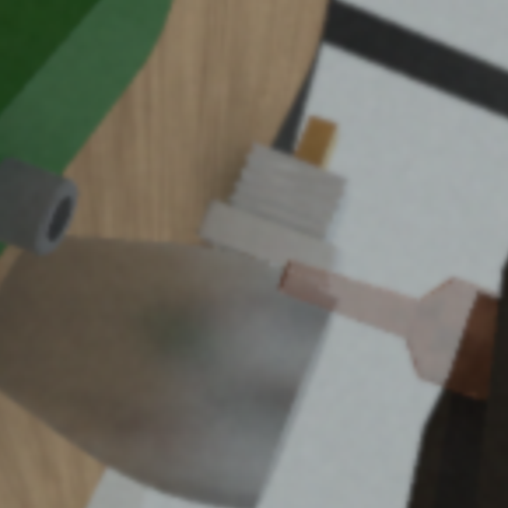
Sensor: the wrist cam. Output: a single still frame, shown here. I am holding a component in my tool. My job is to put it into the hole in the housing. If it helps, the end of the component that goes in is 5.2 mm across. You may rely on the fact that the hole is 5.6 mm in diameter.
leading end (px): (284, 275)
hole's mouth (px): (60, 219)
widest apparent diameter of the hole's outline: 49 px
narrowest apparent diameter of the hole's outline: 16 px
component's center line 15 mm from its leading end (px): (402, 315)
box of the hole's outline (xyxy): [47, 196, 71, 241]
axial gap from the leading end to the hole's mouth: 24.9 mm
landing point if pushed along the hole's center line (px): (80, 199)
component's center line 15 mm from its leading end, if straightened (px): (401, 319)
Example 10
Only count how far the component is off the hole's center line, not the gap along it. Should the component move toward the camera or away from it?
toward
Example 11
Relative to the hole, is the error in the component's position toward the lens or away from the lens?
Away from the lens
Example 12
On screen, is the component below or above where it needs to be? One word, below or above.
above
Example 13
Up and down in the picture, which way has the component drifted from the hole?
Up
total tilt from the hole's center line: 3°
